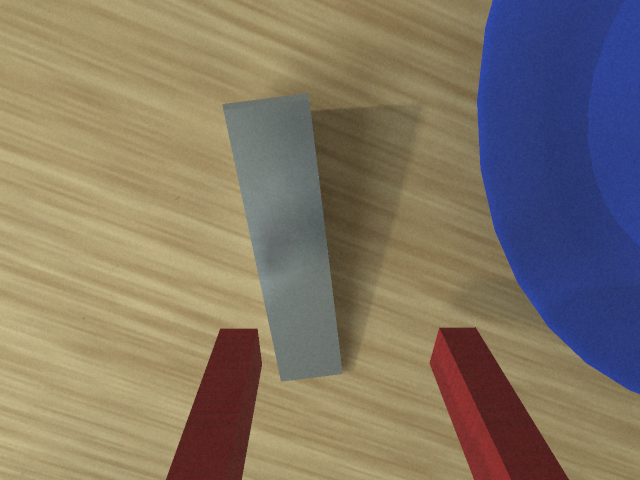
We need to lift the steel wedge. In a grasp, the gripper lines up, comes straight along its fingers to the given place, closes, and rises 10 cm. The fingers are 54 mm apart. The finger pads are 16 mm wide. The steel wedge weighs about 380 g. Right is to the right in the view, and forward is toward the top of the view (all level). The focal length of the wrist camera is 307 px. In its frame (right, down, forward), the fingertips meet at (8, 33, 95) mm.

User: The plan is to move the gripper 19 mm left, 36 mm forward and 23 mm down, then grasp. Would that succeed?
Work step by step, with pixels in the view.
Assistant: Open fingertips: (214, 222) and (364, 222)
Their height above the table: 25 mm
Way in: clear.
Between the pads: nothing. They close 6 mm short of it.
Answer: No

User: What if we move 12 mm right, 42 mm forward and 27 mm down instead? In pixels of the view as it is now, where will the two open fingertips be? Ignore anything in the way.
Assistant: (300, 204) and (444, 205)
